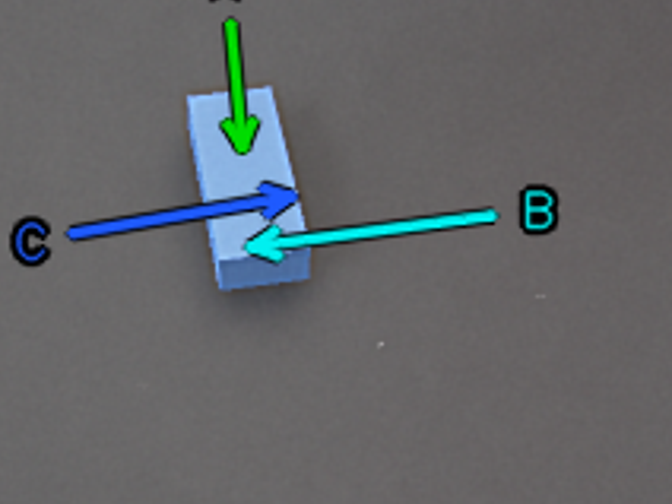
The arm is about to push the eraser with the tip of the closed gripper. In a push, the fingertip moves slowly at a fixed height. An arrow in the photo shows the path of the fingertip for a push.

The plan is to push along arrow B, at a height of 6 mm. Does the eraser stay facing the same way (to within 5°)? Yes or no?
No
